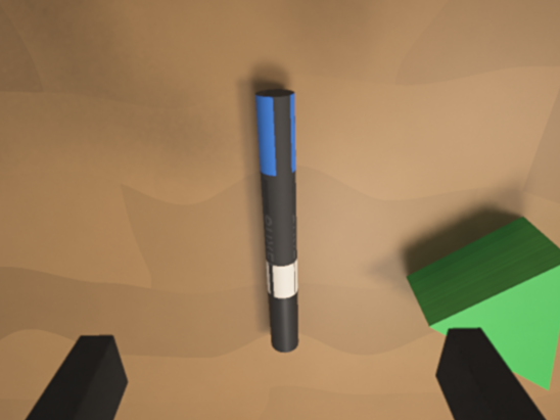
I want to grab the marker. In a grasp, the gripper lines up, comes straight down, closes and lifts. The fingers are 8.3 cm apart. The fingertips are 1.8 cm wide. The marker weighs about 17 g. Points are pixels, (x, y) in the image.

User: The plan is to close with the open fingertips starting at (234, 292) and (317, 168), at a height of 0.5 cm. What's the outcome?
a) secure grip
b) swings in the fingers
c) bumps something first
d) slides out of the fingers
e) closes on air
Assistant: a
